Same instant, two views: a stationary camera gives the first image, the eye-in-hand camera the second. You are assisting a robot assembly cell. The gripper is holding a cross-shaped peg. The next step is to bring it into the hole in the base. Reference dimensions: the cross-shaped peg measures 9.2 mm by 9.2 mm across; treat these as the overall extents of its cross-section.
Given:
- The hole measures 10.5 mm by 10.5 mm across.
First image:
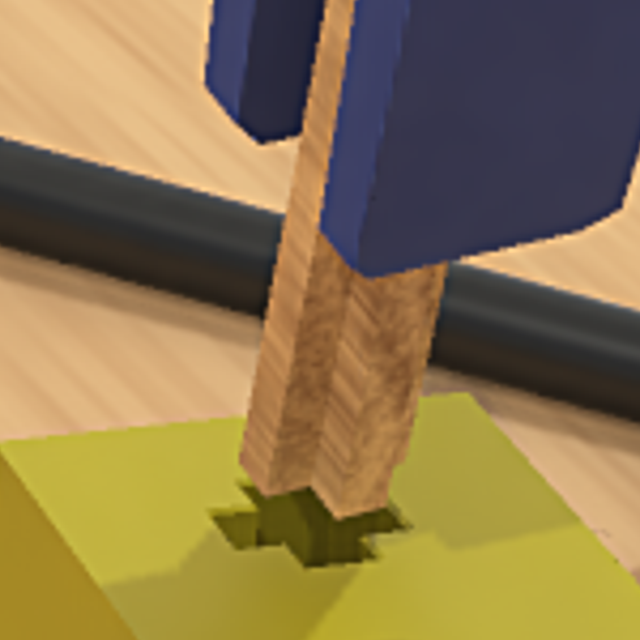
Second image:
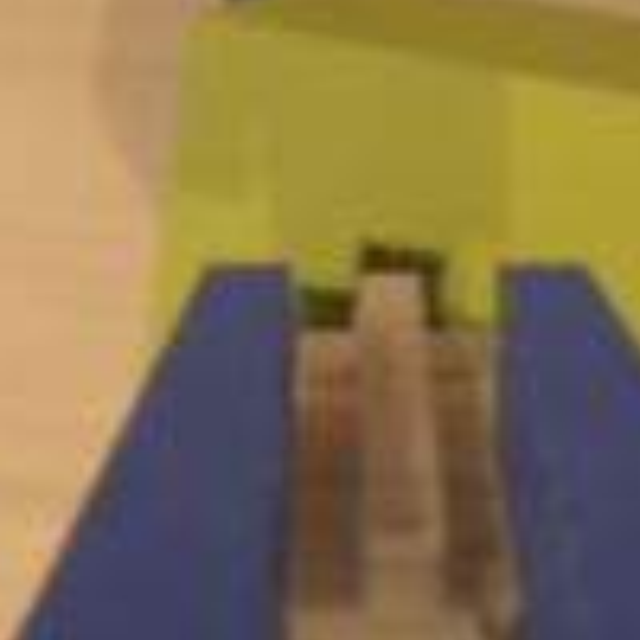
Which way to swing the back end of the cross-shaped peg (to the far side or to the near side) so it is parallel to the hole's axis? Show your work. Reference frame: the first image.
If it were straight, the cross-shaped peg would be seen about 63° from end-on
It's seen about 50° from end-on
Its back end leans 63 - 50 = 13° to the near side, so its tip points to the far side
=> Far side
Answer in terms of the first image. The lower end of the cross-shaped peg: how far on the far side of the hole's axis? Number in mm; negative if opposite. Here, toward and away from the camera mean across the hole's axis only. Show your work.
The first image: tip at (321, 467), hole at (309, 519)
The second image: tip at (387, 360), hole at (387, 344)
Let g be the gap along the axis, d the offset away from the first image's camera, and s the offset to the right in the first image
s ≈ 0.4 mm
In the first image it looks 3.0 mm out along the axis: 0.89 g + 0.46 d = 3.0
In the second image it looks 0.6 mm across the axis (down is positive): -0.96 d - 0.27 s = 0.6
Solving: g = 3.8 mm, d = -0.7 mm
=> -0.7
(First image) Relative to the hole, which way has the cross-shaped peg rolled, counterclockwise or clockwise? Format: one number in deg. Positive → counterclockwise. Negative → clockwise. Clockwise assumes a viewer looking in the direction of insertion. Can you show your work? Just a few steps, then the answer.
Across its tip, its midline runs from (250, 484) to (390, 450)
Matched to the hole, that would run from (245, 476) to (395, 457)
So it's rolled about 9° counterclockwise
=> 9
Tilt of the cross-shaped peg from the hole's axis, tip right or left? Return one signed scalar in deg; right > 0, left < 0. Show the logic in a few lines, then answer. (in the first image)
Tip at (321, 467)
10 mm back along its center line: (348, 331)
If it were straight, that would be at (336, 309)
The difference has a component of 14.4 px right
At about 17.83 px/mm, that's 14.4 / 17.83 = 0.8 mm
Its back end leans asin(0.8 / 10) = 5° that way, so its tip points left
=> -5
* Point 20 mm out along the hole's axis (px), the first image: (339, 203)
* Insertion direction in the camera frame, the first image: [-0.11, 0.92, 0.39]
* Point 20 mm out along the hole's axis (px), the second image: (297, 420)
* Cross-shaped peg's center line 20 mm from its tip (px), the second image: (393, 465)
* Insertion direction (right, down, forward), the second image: [0.23, -0.21, 0.95]
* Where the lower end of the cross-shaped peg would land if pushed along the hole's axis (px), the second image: (402, 347)
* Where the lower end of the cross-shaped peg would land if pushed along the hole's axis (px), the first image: (315, 526)
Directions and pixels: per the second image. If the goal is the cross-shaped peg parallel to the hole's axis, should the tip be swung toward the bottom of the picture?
Yes
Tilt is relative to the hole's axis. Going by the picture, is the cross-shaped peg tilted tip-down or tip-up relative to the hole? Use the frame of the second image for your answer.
tip-up
